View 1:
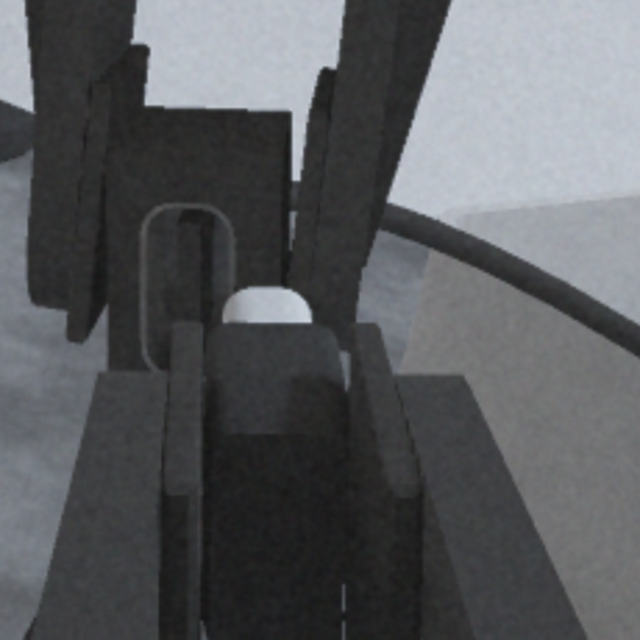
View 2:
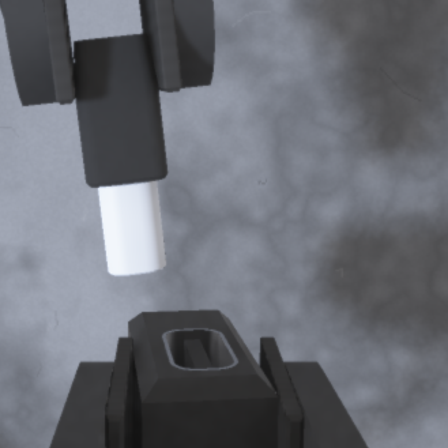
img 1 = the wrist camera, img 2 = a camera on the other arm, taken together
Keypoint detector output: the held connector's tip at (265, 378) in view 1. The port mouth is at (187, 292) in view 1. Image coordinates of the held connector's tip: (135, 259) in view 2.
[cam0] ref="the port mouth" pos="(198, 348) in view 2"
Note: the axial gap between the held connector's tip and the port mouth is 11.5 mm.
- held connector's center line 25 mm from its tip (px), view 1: (275, 526)
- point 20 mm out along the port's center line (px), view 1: (155, 388)
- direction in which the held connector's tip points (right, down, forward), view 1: [0.02, -0.14, 0.99]
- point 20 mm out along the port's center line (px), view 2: (197, 196)
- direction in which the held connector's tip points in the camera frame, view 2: [0.11, 0.98, 0.15]
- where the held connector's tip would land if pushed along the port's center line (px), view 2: (136, 344)
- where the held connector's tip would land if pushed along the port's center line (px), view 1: (275, 323)
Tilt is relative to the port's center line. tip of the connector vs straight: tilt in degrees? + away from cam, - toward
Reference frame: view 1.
+3.4°
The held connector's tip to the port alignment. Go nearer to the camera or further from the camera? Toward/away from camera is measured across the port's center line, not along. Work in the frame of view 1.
nearer
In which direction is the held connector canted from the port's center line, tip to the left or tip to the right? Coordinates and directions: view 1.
left
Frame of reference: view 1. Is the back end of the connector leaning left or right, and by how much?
Right, 5.5°
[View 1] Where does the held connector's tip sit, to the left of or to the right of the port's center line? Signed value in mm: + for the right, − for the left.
8
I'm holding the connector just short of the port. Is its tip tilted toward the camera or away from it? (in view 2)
Away from the camera.
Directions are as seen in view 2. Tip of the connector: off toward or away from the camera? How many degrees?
Away, 2.6°
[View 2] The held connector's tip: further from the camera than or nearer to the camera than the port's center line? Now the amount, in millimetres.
further, 2 mm
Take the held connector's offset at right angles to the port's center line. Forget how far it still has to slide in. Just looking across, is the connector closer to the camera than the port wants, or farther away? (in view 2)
farther away
